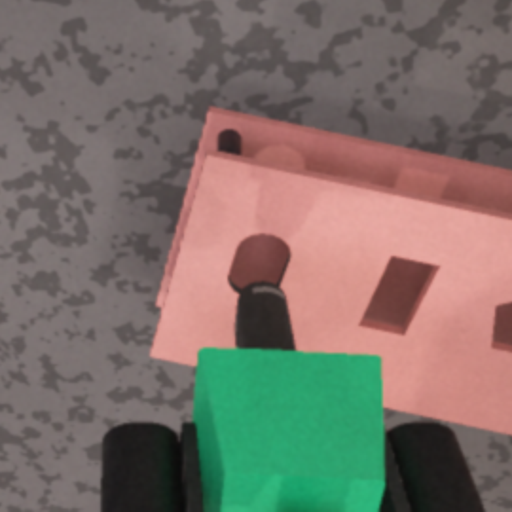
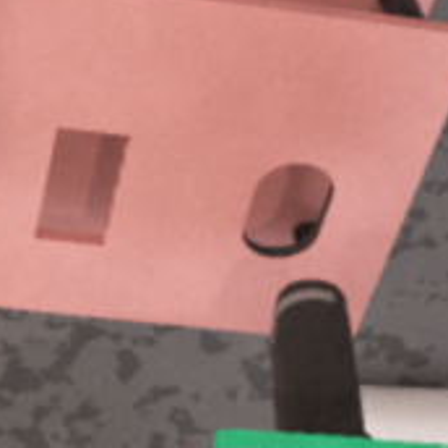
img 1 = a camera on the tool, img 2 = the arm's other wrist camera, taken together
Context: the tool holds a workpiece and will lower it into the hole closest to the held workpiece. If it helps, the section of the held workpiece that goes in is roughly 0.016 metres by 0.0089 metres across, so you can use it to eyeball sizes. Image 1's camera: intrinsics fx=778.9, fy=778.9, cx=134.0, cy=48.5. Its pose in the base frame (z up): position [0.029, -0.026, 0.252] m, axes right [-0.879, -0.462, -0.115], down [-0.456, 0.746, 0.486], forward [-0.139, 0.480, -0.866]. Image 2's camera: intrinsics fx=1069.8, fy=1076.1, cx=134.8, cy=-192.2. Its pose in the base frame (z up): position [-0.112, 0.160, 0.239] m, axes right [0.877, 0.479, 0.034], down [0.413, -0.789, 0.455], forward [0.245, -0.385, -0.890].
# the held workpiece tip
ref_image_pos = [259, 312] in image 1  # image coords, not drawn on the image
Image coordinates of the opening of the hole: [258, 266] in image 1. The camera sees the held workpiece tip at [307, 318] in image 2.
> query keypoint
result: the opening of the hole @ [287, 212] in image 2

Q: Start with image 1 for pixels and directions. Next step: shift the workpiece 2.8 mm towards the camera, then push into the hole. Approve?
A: Not yet. That move goes the wrong way. Swing the workpiece's back end 5 deg left and 2 deg away from the camera, pivoting on its leading end. Twist it 9 deg clockwise, as seen from its back end. Move the workpiece 2.8 mm away from the camera. Then push it straight in.

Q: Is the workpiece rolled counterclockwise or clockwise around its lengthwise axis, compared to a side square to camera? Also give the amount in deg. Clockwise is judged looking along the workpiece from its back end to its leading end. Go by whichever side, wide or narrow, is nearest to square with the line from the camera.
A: clockwise, 11 deg

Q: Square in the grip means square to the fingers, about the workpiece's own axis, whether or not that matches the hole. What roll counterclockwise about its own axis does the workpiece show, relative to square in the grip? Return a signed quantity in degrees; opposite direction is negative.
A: 0
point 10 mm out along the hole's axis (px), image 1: [260, 305]
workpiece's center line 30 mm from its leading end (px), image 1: [281, 463]
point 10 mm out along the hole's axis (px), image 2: [300, 274]
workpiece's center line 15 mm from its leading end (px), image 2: [319, 438]
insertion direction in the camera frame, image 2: [-0.03, -0.46, 0.89]
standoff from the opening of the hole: 14.3 mm
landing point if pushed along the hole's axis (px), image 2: [289, 226]
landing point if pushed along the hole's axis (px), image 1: [257, 256]
